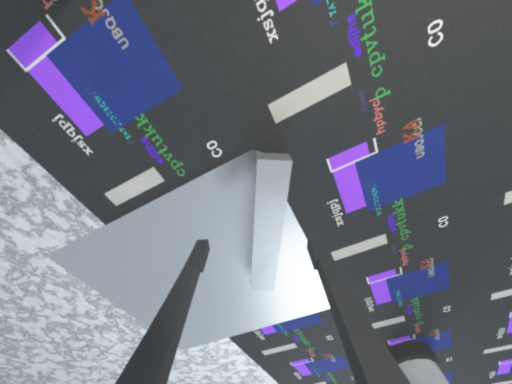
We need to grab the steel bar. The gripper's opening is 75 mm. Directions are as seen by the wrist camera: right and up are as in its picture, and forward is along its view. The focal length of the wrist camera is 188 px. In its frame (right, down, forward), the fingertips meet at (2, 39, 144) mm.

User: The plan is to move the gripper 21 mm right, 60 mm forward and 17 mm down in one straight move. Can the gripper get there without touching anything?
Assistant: Yes

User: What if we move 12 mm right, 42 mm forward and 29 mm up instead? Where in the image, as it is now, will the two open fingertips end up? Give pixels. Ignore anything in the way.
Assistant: (231, 203) and (307, 201)

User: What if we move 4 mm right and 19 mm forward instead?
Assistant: (219, 237) and (305, 236)
